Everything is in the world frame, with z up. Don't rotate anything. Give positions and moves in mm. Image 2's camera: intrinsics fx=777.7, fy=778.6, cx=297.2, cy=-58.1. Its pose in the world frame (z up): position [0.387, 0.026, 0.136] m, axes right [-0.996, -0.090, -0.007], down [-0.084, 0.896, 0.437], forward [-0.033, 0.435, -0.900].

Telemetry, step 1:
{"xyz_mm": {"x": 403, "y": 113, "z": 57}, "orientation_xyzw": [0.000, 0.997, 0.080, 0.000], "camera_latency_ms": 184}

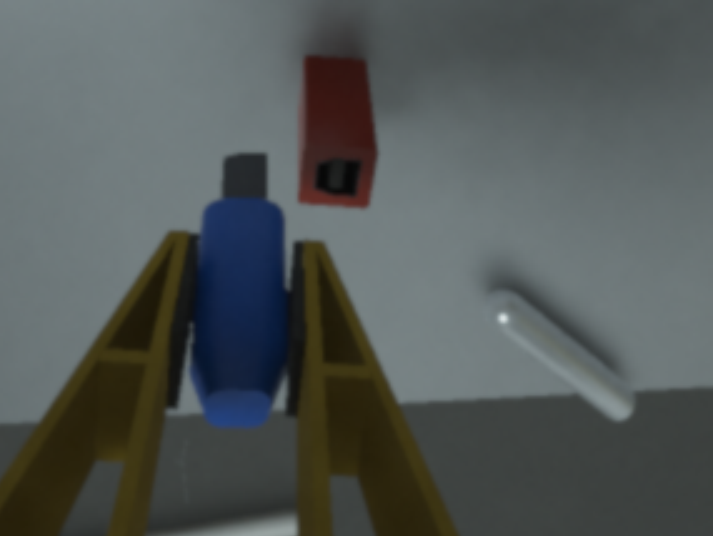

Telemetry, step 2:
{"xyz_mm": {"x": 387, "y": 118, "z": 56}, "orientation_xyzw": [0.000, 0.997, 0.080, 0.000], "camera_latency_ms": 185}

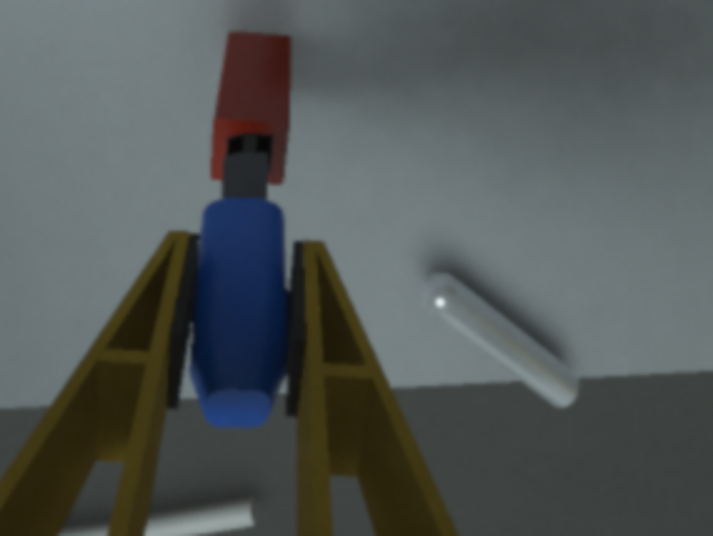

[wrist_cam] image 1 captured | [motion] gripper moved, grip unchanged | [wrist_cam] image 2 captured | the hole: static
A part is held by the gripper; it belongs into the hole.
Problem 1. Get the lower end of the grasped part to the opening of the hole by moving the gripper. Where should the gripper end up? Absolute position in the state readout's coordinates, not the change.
{"x": 386, "y": 119, "z": 51}

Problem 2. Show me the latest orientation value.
[0.000, 0.997, 0.080, 0.000]
